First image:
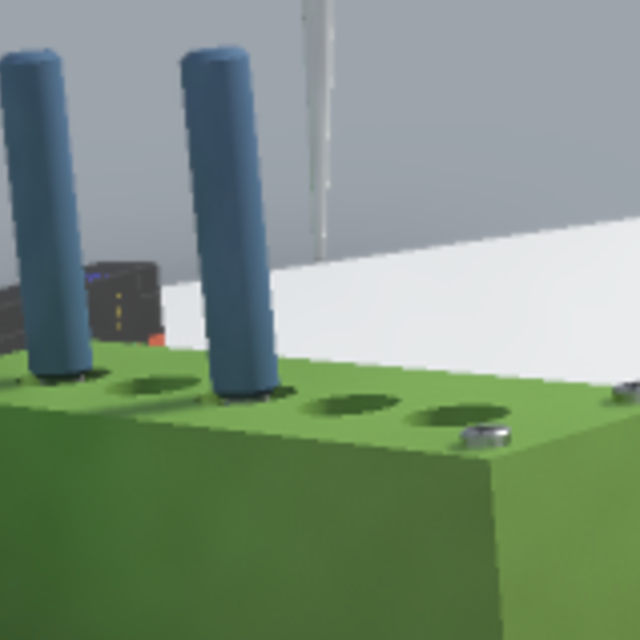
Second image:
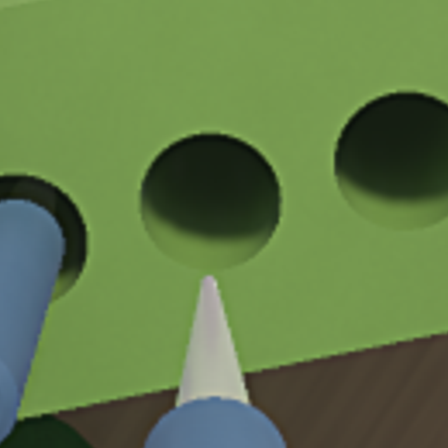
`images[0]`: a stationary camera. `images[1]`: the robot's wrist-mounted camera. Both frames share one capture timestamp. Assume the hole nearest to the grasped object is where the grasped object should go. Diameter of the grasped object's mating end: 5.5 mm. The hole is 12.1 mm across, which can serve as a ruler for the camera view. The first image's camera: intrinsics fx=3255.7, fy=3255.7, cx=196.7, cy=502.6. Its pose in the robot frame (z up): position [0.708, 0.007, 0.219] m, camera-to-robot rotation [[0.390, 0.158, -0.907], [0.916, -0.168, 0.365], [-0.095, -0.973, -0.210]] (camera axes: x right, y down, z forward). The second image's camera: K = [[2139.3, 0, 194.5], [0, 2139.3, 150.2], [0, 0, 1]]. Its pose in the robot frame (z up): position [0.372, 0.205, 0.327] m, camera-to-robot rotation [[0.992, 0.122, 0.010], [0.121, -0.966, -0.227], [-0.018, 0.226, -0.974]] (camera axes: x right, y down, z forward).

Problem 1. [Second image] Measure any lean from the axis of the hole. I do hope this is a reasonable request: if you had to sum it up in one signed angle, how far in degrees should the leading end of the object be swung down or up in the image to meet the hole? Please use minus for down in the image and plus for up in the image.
+5°

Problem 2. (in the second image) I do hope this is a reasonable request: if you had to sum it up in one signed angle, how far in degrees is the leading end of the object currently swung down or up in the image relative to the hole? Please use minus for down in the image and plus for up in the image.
-5°

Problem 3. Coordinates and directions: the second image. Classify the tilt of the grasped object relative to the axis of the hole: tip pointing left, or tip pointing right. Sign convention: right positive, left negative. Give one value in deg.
-1

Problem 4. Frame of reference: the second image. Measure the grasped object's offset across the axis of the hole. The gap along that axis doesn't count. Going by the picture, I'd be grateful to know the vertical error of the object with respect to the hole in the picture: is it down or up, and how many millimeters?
Down, 2.1 mm

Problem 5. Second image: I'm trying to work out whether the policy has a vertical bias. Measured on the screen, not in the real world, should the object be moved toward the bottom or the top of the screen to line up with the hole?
Top

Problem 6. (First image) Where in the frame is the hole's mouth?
(347, 405)

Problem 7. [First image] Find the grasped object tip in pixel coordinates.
(319, 260)

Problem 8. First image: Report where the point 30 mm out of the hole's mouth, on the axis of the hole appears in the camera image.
(324, 143)

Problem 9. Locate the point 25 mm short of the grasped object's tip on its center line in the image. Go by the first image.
(318, 36)

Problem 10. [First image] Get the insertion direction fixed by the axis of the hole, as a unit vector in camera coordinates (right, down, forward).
[0.10, 0.97, 0.21]

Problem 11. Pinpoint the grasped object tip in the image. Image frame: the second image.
(208, 282)

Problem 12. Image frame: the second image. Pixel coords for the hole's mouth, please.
(210, 202)

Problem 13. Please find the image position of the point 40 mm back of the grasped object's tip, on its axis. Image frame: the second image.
(213, 420)

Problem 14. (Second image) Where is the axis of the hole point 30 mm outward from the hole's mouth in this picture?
(205, 307)

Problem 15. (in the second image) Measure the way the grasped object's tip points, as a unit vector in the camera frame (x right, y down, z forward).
[0.00, -0.14, 0.99]

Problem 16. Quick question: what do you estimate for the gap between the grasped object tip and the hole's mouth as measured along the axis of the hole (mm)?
17.0 mm

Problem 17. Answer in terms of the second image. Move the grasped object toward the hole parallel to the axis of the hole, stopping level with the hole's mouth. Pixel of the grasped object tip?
(211, 225)

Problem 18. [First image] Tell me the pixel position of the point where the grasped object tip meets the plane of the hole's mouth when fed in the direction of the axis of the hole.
(332, 408)
